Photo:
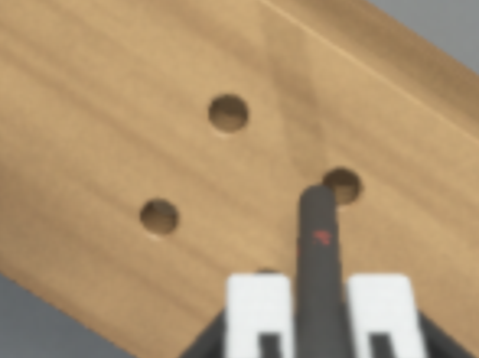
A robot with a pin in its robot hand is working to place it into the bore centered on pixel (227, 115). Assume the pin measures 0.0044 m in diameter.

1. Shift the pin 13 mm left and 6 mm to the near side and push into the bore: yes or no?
No. Tilt the pin's rear end 9 degrees to the far side, pivoting on its tip. Then make that move, and push it straight in.
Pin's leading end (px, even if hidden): (317, 201)
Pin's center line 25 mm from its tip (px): (318, 255)
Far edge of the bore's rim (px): (221, 133)
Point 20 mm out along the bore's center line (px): (201, 172)
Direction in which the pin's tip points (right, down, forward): [0.07, -0.27, 0.96]
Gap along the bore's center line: 2 mm
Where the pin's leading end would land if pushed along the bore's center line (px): (318, 196)
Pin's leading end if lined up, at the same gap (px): (225, 120)
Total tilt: 9 degrees
